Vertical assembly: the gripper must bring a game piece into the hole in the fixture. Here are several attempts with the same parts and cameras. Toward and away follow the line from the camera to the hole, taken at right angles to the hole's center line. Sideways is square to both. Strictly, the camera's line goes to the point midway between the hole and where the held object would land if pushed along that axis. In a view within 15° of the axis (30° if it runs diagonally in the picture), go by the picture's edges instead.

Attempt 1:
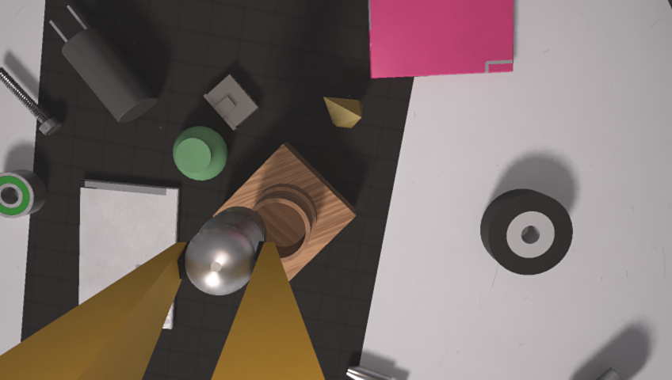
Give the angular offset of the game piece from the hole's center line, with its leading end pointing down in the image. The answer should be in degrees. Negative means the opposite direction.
6
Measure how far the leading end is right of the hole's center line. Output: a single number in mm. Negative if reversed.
-19
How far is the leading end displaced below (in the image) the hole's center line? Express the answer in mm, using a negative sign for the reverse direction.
1
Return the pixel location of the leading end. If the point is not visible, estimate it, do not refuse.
x=238, y=234
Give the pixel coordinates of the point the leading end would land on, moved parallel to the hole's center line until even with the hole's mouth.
x=239, y=233

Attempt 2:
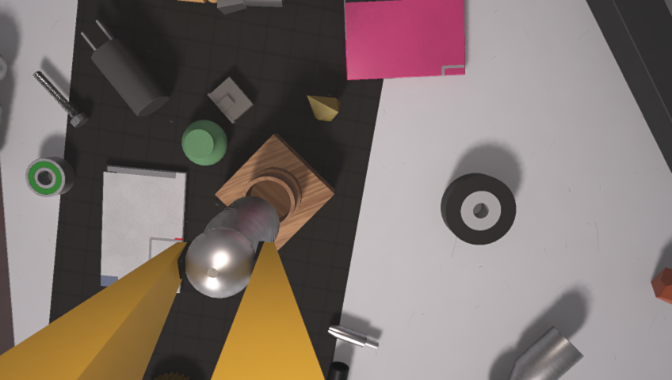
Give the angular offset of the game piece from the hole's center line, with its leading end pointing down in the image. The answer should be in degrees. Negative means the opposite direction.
0
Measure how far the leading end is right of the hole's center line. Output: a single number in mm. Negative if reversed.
0
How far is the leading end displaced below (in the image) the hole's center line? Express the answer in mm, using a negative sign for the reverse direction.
0
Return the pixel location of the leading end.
x=251, y=223
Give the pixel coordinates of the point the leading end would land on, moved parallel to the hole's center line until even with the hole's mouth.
x=267, y=203

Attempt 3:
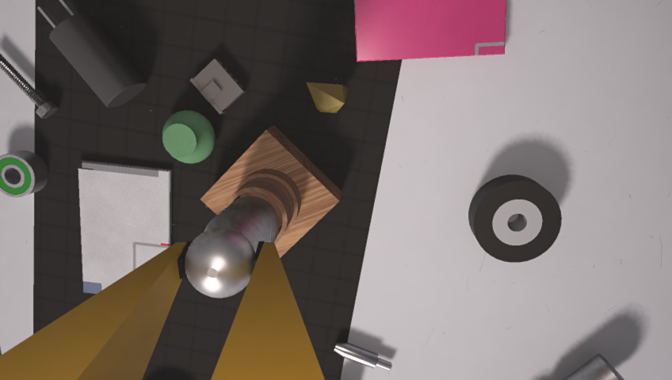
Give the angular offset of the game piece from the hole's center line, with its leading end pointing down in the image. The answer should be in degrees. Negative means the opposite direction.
6
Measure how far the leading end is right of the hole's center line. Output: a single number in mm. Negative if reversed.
0
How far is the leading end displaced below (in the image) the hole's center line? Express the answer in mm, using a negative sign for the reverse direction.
0
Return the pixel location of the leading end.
x=251, y=223
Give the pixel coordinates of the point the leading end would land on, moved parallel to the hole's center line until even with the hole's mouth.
x=255, y=219

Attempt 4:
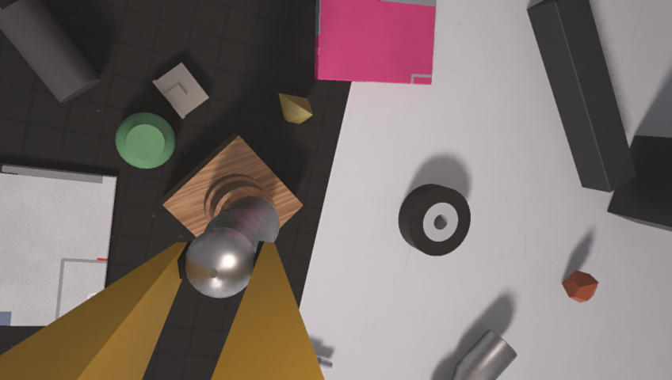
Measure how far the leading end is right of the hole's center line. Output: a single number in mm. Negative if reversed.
0
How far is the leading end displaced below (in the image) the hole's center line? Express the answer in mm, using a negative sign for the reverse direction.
0
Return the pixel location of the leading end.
x=251, y=223
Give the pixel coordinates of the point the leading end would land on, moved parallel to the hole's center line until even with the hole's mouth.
x=246, y=218

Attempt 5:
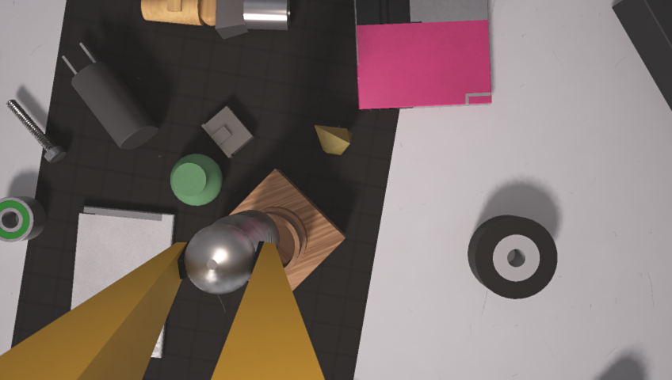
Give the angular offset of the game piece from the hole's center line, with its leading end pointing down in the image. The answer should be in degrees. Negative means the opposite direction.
0
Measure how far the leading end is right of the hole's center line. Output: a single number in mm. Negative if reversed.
-6
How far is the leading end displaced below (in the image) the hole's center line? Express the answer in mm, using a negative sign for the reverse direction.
-5
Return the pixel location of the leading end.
x=251, y=238
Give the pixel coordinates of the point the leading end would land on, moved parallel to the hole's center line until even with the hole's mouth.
x=254, y=236

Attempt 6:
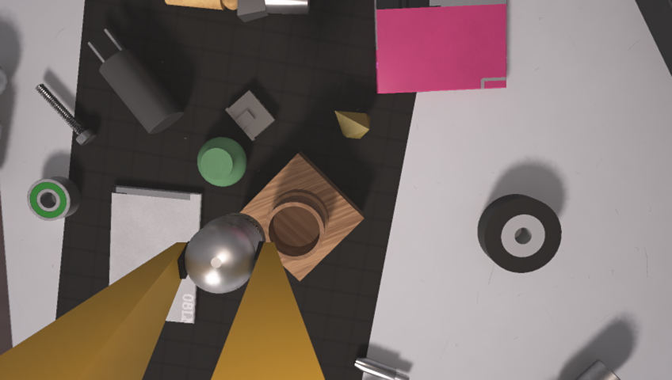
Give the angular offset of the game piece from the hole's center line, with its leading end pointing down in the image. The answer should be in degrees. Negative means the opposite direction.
9
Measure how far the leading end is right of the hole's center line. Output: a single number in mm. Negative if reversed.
-25
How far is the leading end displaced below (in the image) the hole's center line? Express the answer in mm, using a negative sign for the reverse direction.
-2
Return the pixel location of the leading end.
x=237, y=241
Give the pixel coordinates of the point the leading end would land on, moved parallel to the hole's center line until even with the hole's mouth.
x=247, y=227

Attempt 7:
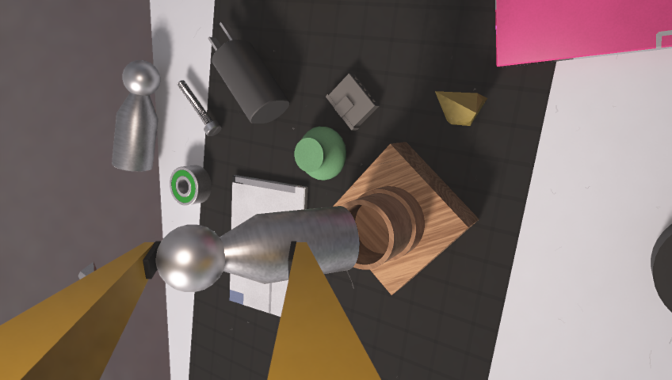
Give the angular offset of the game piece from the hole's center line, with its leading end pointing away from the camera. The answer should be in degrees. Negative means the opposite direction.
-29
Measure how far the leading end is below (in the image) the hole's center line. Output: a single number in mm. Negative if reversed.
-2
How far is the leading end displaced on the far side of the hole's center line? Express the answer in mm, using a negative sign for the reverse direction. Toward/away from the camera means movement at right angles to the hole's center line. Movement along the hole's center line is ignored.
-1
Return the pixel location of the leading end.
x=343, y=237
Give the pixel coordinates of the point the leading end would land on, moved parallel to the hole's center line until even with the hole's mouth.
x=360, y=230

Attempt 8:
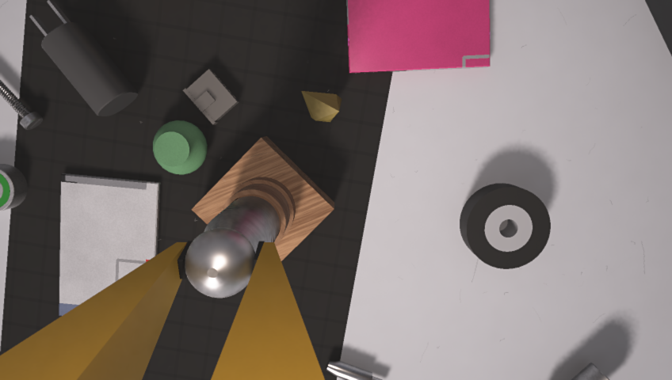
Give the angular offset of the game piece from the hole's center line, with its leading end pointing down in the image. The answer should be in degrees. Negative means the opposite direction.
0
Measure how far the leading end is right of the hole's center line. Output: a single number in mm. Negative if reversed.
0
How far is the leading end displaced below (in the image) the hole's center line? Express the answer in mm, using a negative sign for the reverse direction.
0
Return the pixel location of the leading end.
x=251, y=223
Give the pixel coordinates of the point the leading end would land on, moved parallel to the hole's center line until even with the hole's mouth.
x=252, y=222
